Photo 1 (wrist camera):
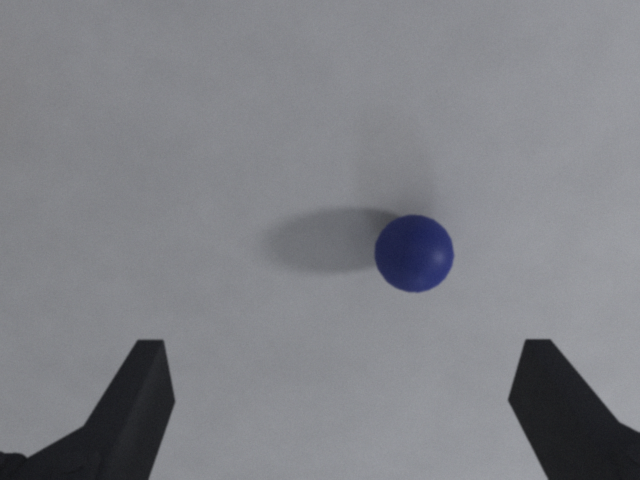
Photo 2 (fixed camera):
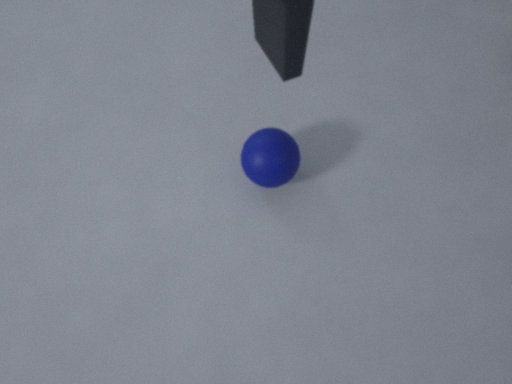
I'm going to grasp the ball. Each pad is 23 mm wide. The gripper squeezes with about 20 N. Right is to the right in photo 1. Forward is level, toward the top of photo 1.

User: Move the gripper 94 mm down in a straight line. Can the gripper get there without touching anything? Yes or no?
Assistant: No
